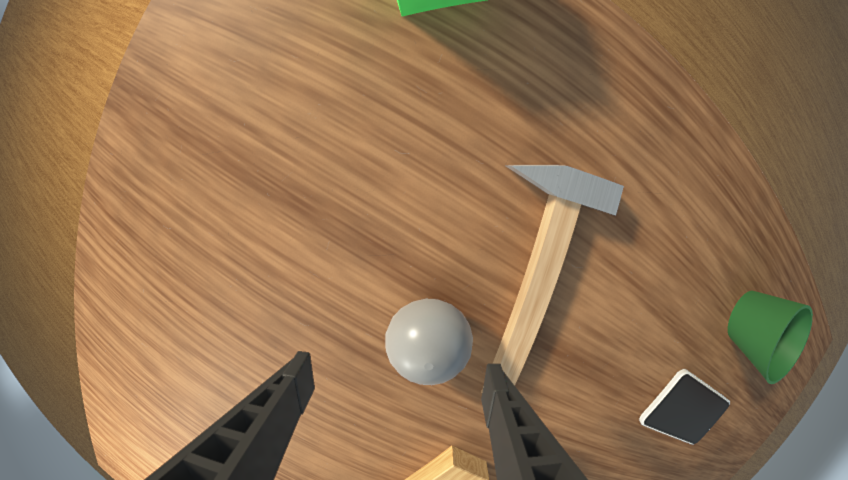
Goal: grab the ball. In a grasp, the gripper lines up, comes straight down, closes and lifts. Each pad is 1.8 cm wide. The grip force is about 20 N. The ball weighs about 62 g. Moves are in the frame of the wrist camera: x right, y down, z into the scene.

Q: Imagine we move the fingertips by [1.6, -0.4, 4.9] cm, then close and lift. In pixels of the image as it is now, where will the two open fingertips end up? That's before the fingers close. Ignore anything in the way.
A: [366, 335] and [497, 340]

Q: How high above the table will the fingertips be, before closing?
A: 5.8 cm

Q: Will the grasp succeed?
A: No

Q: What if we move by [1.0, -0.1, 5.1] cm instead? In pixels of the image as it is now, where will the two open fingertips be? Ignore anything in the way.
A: [356, 338] and [486, 344]

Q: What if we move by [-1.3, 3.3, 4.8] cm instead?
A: [321, 390] and [446, 400]

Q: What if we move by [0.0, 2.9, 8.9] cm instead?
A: [354, 362] and [460, 368]

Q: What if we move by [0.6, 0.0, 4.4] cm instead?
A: [347, 343] and [480, 350]

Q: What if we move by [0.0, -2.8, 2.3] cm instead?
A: [323, 301] and [477, 310]

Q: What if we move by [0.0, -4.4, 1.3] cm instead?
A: [316, 271] and [482, 279]

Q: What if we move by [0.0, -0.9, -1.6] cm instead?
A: [298, 366] and [491, 379]

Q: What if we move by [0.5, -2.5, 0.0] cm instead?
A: [321, 317] and [499, 327]
